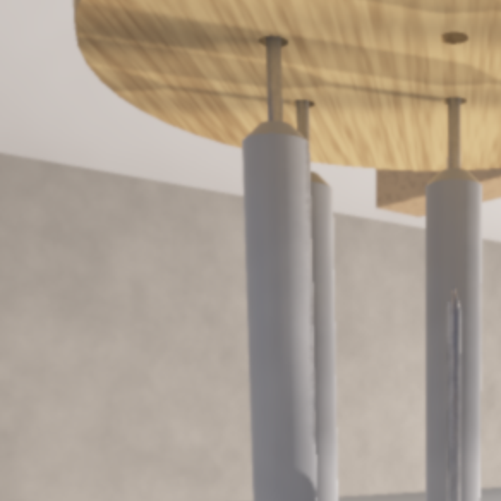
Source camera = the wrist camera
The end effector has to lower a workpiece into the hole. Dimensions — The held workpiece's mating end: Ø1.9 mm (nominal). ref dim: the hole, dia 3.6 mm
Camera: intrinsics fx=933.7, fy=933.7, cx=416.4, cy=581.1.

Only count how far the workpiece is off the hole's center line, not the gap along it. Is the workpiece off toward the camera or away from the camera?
away from the camera
